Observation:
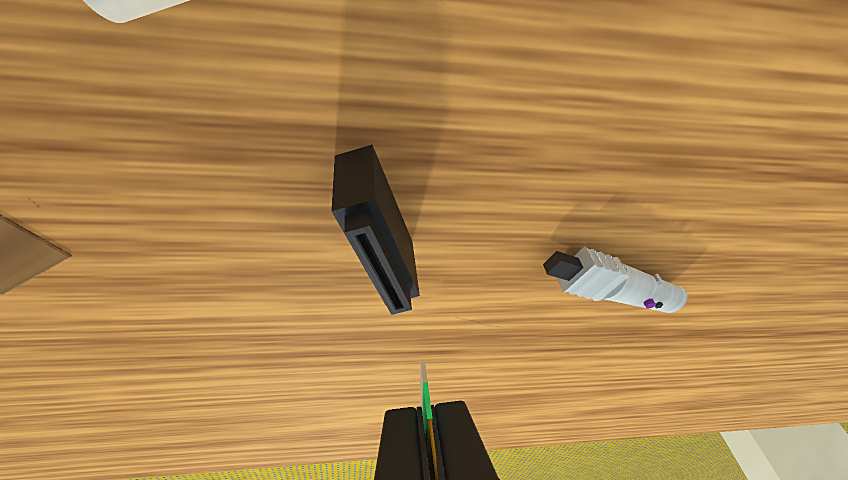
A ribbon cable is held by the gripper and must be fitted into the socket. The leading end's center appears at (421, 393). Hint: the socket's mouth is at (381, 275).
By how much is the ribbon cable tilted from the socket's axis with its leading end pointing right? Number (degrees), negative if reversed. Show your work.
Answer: Leading end at (421, 393)
10 mm back along its center line: (428, 447)
If it were straight, that would be at (428, 447)
The difference has a component of 0.0 px right
At about 5.66 px/mm, that's 0.0 / 5.66 = 0.0 mm
Its rear end leans asin(0.0 / 10) = 0° that way
Answer: 0
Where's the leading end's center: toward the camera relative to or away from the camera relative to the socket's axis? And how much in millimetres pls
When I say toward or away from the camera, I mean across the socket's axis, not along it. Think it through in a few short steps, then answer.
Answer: Leading end at (421, 393), socket at (381, 275)
Gap along the axis ≈ 23.9 mm
Pushed straight in, it lands at (410, 295)
Its miss has a component of 22.1 px away from the camera
Scale that way ≈ 2.78 px/mm
Offset = 22.1 / 2.78 = 7.9 mm
Answer: Away, 7.9 mm
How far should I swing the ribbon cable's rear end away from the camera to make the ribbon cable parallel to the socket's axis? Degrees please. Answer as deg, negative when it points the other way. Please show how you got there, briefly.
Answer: Leading end at (421, 393)
10 mm back along its center line: (428, 447)
If it were straight, that would be at (428, 447)
The difference has a component of 0.0 px toward the camera
At about 2.0 px/mm, that's 0.0 / 2.0 = 0.0 mm
Its rear end leans asin(0.0 / 10) = 0° that way
Answer: 0
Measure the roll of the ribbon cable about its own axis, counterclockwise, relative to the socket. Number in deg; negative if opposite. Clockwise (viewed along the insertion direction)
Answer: -15
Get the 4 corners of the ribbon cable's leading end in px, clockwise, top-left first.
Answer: (420, 361), (424, 361), (423, 419), (419, 419)
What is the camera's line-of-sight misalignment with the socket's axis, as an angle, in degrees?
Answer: 50°
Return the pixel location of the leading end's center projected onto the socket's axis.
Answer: (387, 377)
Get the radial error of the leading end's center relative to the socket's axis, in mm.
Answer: 10.0 mm
